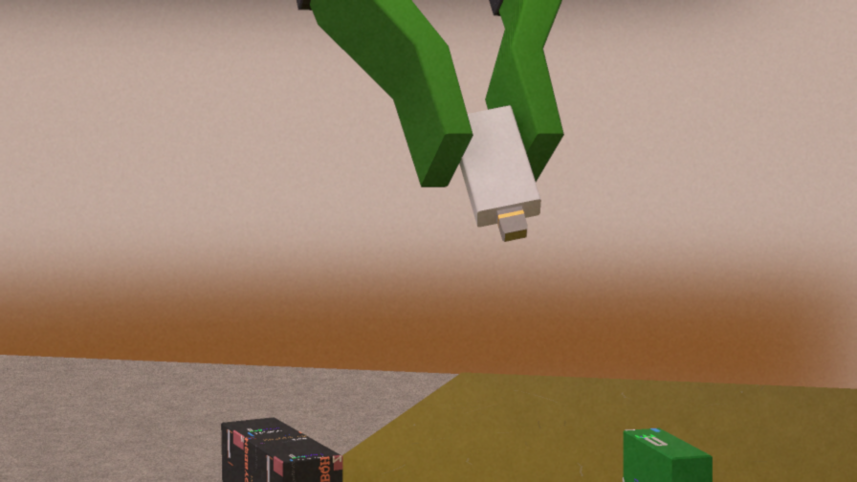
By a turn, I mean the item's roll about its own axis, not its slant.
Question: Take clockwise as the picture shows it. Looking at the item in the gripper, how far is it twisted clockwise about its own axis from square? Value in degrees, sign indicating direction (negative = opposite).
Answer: -17
